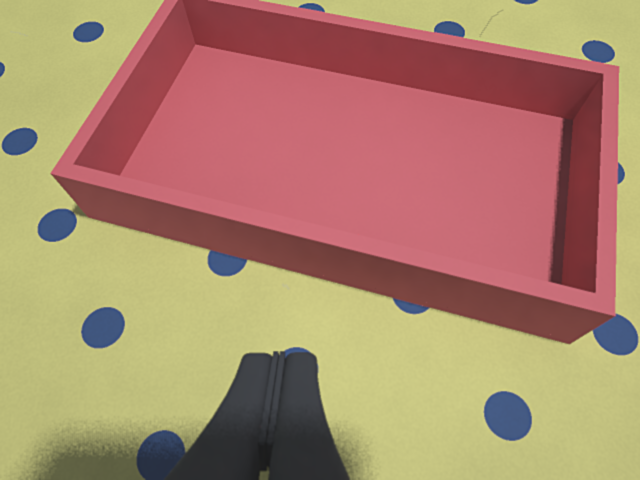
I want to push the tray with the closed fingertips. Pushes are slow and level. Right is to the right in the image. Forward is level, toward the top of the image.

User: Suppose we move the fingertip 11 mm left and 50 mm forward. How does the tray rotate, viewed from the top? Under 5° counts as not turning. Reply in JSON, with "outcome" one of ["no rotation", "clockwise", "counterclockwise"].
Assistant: {"outcome": "clockwise"}
